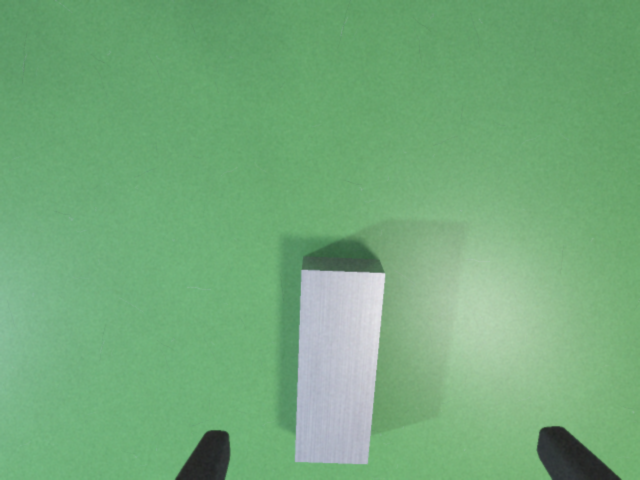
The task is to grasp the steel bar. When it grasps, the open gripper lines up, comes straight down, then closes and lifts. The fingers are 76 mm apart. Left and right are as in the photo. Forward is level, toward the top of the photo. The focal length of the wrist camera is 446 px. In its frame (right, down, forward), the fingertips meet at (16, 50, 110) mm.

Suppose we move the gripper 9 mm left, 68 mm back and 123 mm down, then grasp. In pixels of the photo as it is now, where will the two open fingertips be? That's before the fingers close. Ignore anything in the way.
(263, 386) and (400, 384)

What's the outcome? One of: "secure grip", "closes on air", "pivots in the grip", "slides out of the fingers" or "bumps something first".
closes on air
